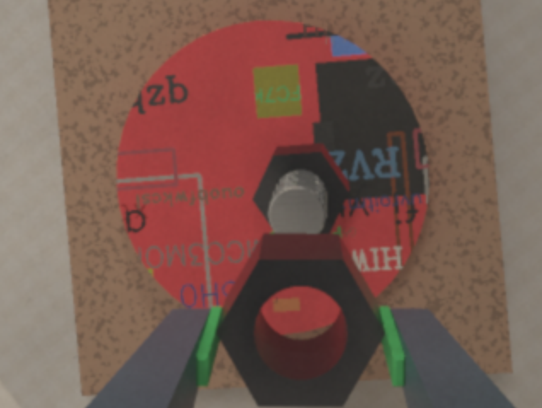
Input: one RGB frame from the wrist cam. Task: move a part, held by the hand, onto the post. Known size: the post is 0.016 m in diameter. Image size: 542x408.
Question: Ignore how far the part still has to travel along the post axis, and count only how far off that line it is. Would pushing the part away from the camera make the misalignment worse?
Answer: Yes

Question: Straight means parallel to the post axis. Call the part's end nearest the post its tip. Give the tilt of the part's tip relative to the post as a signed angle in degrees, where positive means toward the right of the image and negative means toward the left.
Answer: -3°

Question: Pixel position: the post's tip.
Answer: [296, 215]

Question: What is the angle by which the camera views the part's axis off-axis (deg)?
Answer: 24°

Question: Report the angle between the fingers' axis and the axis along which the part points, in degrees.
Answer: 0°

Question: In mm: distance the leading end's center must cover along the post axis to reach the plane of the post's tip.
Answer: 43.8 mm

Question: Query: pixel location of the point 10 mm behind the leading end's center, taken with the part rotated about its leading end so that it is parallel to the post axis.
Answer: [297, 323]

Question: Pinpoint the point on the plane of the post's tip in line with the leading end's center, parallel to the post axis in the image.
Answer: [309, 224]

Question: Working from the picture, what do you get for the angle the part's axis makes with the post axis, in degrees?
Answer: 3°
